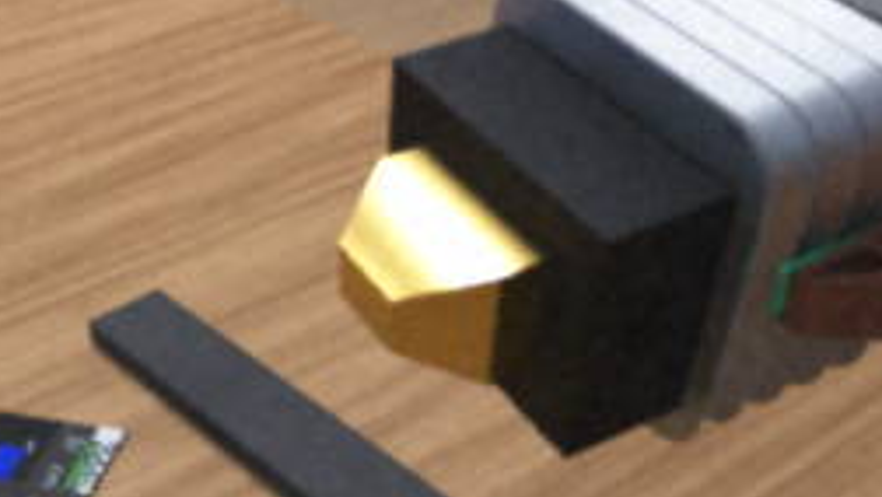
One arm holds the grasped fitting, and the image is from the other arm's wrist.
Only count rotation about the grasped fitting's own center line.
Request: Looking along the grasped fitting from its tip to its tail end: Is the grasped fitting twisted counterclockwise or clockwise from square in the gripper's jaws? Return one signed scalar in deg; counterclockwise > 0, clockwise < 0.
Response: -5
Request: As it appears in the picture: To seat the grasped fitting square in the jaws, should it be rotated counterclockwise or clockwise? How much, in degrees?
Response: 5° counterclockwise
